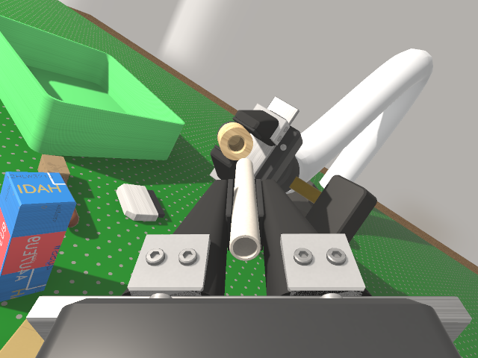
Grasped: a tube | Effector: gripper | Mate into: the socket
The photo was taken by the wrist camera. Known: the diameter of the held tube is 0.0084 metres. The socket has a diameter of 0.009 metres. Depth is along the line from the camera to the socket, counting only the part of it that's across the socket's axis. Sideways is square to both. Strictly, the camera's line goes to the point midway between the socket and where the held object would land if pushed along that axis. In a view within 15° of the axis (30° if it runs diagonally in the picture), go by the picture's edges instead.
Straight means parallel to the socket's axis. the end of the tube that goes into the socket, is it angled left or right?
right

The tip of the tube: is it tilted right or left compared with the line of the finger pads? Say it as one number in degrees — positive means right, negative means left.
0

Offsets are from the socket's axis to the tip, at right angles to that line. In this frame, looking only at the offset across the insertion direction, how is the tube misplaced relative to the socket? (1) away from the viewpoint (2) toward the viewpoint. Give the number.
1

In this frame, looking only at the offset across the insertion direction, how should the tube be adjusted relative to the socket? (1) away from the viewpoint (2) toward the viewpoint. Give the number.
2
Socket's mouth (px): (236, 144)
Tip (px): (244, 166)
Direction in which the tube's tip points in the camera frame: [0.02, -0.34, 0.94]
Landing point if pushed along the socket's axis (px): (237, 153)
